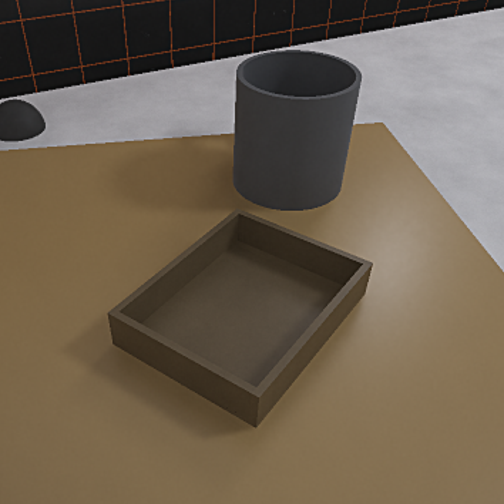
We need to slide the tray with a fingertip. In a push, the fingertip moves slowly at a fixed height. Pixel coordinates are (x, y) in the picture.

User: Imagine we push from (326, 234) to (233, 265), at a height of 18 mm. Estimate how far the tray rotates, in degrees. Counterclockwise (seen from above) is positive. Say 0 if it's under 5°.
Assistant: 23

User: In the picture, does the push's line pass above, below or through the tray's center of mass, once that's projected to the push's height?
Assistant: Above it
